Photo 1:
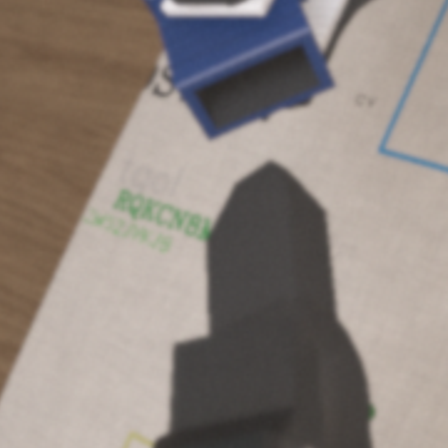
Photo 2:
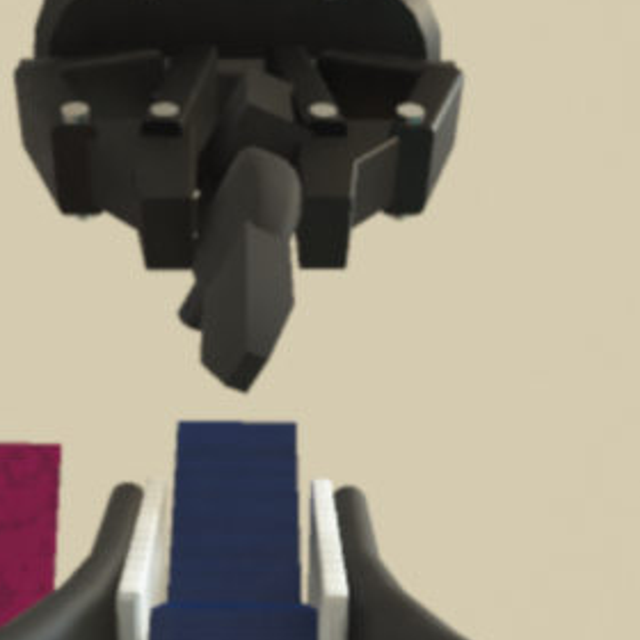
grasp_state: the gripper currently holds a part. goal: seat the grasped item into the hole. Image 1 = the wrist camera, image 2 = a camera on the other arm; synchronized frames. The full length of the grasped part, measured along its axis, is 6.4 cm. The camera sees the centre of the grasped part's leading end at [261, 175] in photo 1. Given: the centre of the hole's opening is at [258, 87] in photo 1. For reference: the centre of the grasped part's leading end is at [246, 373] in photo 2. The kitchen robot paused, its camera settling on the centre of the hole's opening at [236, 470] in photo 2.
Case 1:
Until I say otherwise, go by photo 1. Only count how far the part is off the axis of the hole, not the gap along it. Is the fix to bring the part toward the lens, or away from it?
Away from the lens, 0.8 mm.
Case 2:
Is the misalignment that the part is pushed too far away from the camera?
No
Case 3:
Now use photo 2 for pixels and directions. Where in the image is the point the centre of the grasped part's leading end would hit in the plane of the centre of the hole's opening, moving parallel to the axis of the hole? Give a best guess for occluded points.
[245, 485]
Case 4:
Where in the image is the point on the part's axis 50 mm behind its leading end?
[244, 180]
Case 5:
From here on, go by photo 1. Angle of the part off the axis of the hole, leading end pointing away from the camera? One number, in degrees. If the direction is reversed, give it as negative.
-2
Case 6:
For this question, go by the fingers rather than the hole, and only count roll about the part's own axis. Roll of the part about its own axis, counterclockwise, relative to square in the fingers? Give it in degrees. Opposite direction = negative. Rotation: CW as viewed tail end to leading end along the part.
26
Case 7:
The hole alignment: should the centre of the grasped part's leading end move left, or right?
Right
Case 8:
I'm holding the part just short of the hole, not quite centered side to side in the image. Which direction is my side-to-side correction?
Rightward.
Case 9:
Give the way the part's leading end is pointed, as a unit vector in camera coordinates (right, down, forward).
[-0.07, -0.89, 0.46]
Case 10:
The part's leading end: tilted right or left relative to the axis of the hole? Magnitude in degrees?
Right, 11 degrees
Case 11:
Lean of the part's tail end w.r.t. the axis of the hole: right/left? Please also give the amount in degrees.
Left, 11 degrees
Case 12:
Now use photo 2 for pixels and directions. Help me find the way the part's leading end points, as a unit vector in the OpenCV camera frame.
[0.03, 0.60, -0.80]
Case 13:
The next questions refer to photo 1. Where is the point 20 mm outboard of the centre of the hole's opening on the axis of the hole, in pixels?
[290, 183]
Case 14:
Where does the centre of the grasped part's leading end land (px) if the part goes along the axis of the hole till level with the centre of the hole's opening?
[234, 91]
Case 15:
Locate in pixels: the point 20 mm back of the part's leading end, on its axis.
[270, 300]
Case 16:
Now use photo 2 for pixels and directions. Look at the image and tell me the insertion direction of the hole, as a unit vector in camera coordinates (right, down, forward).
[0.01, 0.74, -0.68]
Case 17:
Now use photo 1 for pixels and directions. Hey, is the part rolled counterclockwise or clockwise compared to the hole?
Counterclockwise
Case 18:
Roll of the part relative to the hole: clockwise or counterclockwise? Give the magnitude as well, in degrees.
Counterclockwise, 25 degrees
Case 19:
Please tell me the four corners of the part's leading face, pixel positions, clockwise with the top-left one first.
[234, 182], [270, 158], [288, 168], [252, 192]
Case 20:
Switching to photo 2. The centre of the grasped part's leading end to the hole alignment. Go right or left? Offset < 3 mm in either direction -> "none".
none
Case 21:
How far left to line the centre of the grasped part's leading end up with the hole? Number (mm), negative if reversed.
1.2
